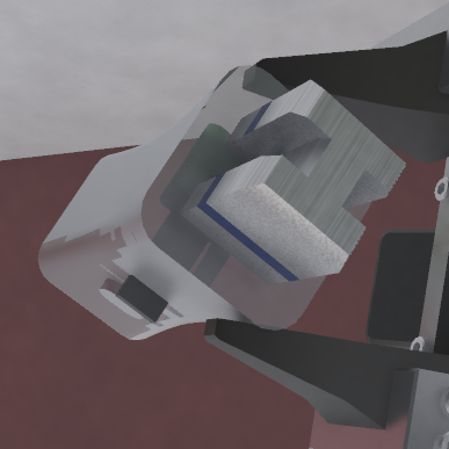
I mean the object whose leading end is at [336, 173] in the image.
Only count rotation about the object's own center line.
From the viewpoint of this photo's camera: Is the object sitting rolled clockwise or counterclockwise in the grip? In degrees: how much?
clockwise, 25 deg
